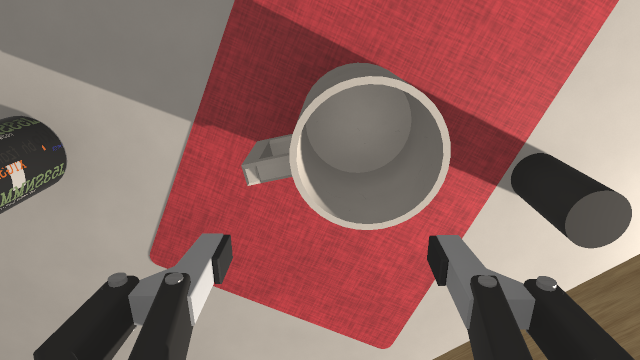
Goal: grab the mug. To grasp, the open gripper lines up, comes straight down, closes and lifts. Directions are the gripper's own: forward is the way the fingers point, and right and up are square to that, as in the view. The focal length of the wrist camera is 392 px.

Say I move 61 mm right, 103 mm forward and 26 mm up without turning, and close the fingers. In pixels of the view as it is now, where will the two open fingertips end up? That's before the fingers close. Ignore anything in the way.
[380, 112] and [500, 111]

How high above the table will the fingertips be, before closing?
46 mm

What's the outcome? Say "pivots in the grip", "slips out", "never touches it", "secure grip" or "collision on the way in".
secure grip
